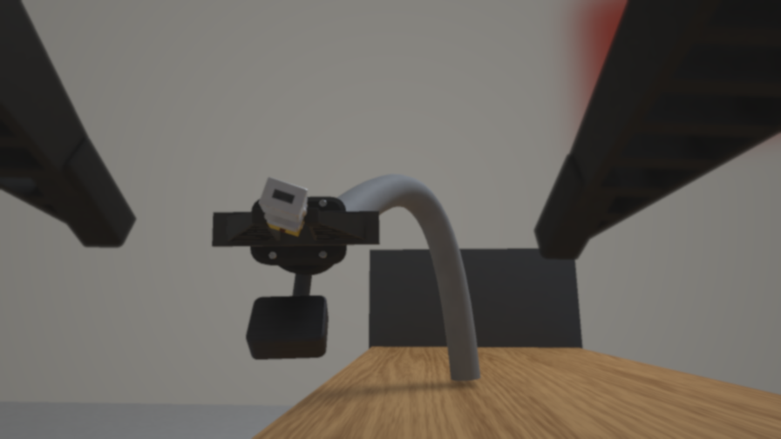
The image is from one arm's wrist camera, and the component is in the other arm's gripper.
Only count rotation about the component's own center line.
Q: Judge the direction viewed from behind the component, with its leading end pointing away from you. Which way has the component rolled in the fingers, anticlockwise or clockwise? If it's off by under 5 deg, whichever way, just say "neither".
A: anticlockwise
